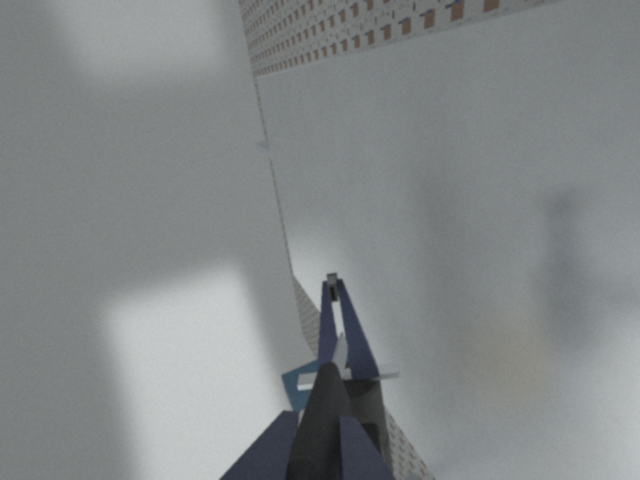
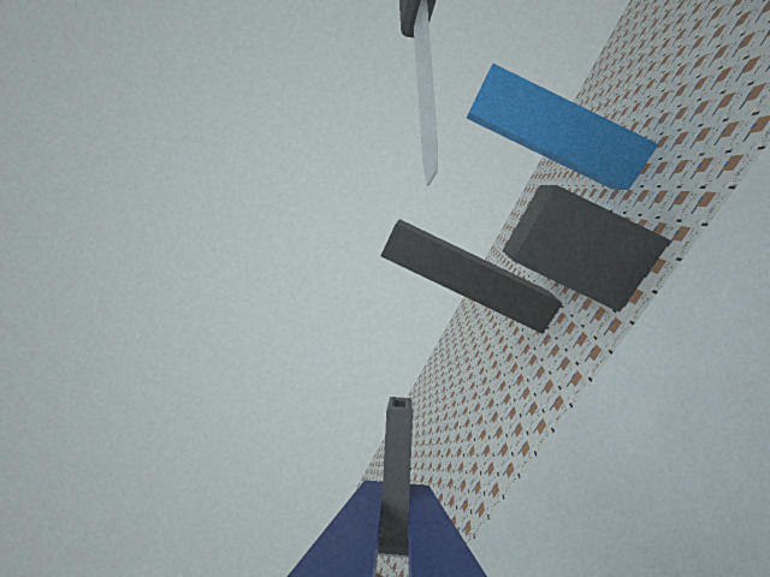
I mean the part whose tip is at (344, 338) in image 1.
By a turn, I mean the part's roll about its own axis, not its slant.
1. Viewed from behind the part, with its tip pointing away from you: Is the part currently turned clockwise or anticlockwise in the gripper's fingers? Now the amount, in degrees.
25° anticlockwise
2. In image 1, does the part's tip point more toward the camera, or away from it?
Away
